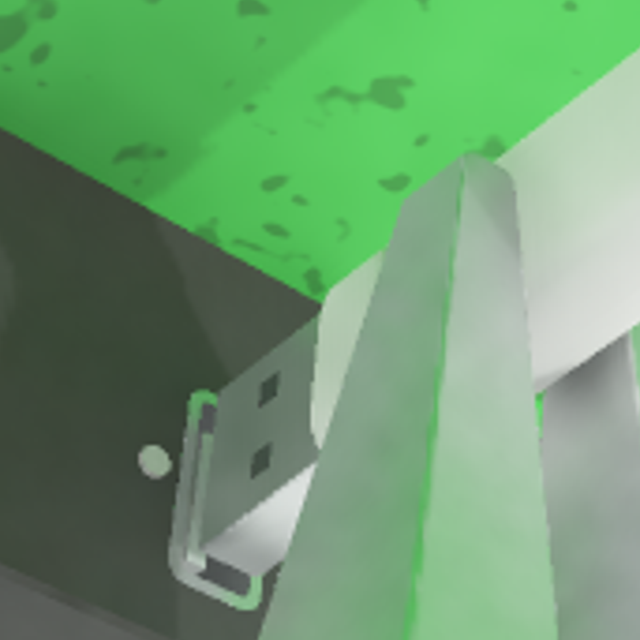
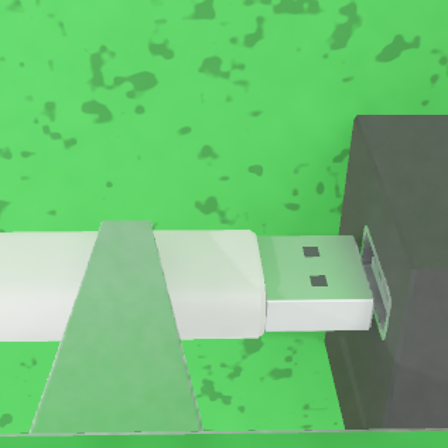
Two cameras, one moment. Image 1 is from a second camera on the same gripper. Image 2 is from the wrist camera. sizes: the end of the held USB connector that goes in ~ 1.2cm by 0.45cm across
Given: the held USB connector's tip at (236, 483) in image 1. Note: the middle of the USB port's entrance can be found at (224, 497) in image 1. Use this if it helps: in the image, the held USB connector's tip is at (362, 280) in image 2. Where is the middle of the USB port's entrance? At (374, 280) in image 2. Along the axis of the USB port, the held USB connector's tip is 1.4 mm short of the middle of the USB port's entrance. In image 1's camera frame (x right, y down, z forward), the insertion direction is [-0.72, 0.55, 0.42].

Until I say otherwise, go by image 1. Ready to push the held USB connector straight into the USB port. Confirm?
Yes. It's lined up and straight, so slide it straight in.
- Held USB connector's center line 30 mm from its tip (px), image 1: (569, 235)
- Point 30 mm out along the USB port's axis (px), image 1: (555, 250)
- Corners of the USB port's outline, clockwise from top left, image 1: (201, 399), (266, 432), (248, 600), (178, 568)
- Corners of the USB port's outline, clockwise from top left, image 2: (366, 230), (389, 299), (383, 335), (361, 263)
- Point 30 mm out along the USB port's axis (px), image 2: (113, 283)
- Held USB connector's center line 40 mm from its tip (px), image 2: (12, 285)
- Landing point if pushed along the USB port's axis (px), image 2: (374, 280)
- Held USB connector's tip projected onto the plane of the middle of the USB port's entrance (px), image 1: (222, 494)
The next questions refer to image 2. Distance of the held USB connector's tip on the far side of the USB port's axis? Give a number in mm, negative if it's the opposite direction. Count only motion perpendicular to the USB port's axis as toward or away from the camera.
0.3
